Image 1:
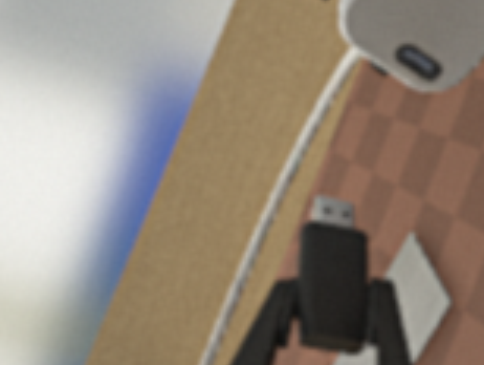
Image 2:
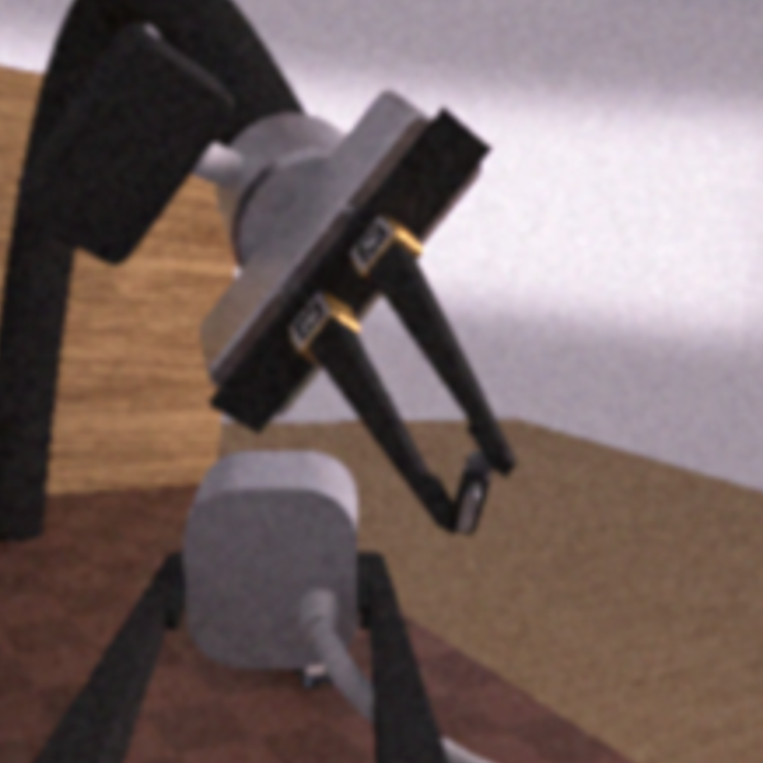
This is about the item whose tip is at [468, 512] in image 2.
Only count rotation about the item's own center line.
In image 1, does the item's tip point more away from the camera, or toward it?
Away
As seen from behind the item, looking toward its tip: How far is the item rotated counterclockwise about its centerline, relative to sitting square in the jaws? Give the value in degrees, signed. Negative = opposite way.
-23.8
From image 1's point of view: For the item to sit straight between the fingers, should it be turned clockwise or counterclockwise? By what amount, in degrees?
Counterclockwise, 23.8 degrees
